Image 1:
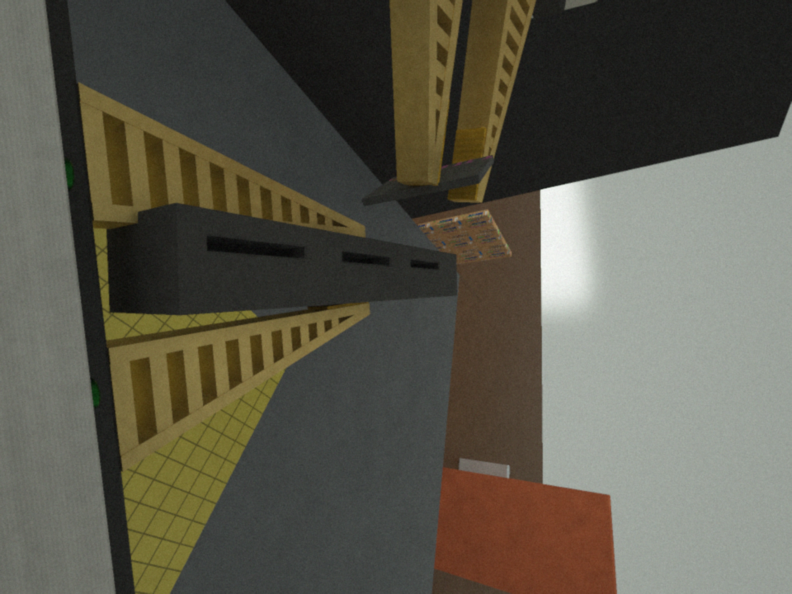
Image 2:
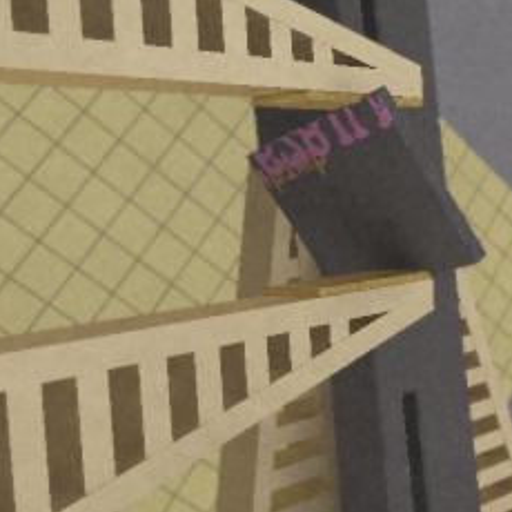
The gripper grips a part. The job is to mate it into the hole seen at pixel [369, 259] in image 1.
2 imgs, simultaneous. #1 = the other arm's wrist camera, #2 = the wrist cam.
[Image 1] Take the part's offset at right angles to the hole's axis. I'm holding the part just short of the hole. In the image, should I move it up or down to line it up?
down

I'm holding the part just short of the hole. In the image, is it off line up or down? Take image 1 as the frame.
up

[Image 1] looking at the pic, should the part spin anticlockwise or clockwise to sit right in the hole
clockwise

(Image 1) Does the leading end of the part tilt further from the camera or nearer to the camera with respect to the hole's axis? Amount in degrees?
6 degrees nearer

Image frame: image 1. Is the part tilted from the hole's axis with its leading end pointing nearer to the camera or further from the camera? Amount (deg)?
6 degrees nearer

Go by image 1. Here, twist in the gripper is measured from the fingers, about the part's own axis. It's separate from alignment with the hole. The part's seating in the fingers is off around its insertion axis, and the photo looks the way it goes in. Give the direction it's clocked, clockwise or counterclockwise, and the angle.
counterclockwise, 28°

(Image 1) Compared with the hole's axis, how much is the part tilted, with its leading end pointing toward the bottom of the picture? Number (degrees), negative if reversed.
2

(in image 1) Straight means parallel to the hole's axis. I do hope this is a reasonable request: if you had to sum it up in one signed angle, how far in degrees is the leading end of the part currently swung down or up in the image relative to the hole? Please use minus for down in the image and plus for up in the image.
-2°

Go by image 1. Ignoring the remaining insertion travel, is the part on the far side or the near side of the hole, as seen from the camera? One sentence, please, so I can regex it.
It is on the far side.

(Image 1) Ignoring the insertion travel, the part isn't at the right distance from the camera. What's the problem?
It's too far from the camera.
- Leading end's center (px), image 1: (379, 190)
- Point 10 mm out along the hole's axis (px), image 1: (397, 257)
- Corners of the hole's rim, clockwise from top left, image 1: (343, 251), (390, 256), (390, 265), (343, 261)
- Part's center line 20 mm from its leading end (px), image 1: (443, 177)
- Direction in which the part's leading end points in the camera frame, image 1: [-0.90, 0.06, 0.43]
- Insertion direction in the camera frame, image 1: [-0.86, 0.00, 0.51]
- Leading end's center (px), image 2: (297, 225)
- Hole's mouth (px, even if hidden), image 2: (393, 227)
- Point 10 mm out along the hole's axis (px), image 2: (434, 221)
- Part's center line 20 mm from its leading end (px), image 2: (376, 196)
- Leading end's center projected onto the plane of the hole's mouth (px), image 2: (284, 227)
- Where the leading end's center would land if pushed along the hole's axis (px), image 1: (370, 192)
